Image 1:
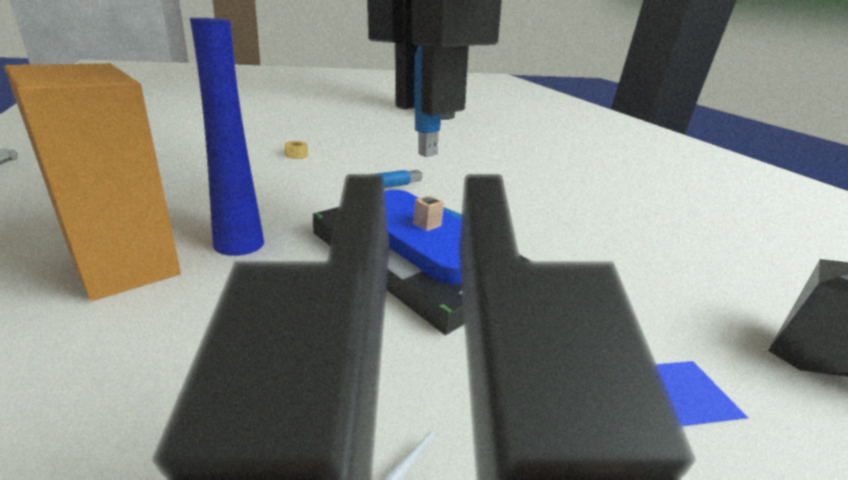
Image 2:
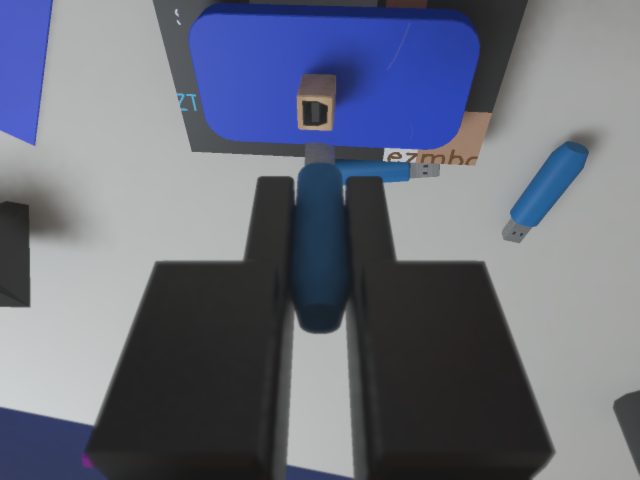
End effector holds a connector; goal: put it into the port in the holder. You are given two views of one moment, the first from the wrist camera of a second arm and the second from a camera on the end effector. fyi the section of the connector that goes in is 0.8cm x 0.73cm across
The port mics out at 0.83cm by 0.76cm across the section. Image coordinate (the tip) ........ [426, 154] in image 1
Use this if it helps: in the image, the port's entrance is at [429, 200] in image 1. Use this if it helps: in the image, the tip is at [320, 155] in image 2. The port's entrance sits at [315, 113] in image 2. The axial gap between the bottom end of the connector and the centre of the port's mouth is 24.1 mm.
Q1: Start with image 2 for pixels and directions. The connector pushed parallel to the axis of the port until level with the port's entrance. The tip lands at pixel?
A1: [326, 108]
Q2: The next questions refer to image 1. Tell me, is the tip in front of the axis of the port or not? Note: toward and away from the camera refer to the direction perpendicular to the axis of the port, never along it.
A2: No
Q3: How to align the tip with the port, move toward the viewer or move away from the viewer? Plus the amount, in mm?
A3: 1.2 mm toward
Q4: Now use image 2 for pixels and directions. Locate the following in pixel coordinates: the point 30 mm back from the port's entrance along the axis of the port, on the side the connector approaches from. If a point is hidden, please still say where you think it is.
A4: [304, 174]
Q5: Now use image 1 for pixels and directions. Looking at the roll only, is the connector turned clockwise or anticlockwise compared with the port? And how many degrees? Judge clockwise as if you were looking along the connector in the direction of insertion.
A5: 0°
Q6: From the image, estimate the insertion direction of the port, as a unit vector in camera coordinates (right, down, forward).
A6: [-0.09, 0.87, 0.49]
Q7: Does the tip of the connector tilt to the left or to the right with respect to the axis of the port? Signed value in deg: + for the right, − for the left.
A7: 4
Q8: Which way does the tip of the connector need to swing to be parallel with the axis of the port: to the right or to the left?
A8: Left
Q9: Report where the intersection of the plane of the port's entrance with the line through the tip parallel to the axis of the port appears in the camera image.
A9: [422, 198]
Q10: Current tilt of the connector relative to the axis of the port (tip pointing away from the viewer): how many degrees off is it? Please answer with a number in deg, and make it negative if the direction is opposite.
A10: -2
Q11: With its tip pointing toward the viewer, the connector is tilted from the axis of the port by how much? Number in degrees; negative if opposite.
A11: 2
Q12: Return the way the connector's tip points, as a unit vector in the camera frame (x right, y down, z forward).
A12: [-0.02, 0.89, 0.45]
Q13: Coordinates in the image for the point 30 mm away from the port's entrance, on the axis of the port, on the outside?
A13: [435, 144]
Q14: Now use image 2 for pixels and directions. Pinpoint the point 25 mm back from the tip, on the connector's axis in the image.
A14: [320, 220]
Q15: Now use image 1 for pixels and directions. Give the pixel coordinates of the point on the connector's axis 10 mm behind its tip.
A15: [427, 134]
